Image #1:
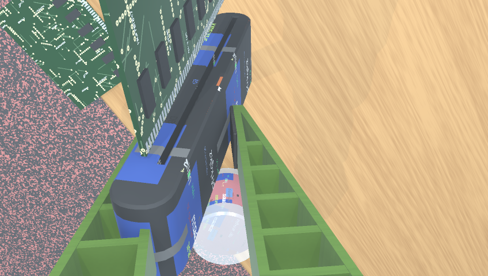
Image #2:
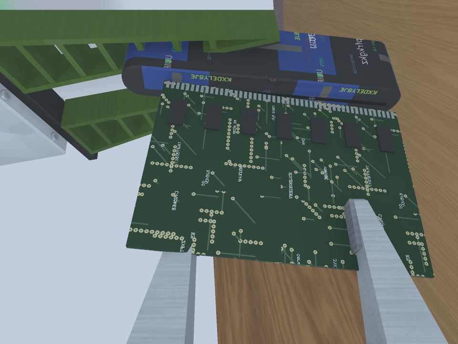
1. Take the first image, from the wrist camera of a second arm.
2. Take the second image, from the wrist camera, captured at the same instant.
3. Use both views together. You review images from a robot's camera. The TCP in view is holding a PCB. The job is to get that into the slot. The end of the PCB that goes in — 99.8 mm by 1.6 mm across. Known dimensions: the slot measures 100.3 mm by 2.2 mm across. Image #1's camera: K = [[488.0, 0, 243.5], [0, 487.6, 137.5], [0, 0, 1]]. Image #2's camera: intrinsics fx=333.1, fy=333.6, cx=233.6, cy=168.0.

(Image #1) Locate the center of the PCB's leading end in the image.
[192, 60]
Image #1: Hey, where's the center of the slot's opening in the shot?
[206, 73]
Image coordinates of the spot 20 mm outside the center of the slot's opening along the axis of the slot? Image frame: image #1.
[201, 20]
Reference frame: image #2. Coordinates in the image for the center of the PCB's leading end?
[283, 97]
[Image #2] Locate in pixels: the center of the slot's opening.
[279, 96]
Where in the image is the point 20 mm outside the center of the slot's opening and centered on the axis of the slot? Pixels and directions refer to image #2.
[282, 133]
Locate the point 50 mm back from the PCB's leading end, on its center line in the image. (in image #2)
[284, 205]
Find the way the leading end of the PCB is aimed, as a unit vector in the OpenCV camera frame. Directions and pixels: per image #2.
[0.06, -0.86, 0.51]
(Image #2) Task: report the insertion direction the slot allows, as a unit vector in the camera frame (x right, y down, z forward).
[0.00, -0.88, 0.48]
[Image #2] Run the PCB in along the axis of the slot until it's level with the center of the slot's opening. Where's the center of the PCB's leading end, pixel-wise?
[282, 89]
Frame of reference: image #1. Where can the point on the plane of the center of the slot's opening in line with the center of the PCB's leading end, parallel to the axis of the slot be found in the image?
[193, 72]
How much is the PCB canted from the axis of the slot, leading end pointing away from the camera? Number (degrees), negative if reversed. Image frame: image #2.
3
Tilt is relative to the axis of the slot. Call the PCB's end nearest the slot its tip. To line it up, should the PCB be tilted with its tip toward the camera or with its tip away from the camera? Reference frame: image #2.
Tilt it 3° with its tip toward the camera.
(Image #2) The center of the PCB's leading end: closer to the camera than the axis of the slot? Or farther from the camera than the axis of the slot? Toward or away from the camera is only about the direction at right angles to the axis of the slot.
closer
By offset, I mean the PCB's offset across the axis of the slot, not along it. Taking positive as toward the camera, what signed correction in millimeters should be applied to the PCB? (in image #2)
-4.4 mm
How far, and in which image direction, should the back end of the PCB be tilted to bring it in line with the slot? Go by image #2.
3° to the right
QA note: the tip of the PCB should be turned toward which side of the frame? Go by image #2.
Left
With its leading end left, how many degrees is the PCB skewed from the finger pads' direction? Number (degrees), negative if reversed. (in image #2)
-4
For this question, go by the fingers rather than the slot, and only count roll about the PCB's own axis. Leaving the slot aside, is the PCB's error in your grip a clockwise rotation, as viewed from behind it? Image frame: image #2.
Yes
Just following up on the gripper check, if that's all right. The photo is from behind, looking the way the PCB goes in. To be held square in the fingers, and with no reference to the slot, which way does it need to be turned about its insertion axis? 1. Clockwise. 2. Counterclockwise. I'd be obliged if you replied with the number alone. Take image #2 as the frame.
2
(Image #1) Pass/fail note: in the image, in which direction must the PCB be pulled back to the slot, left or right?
Right
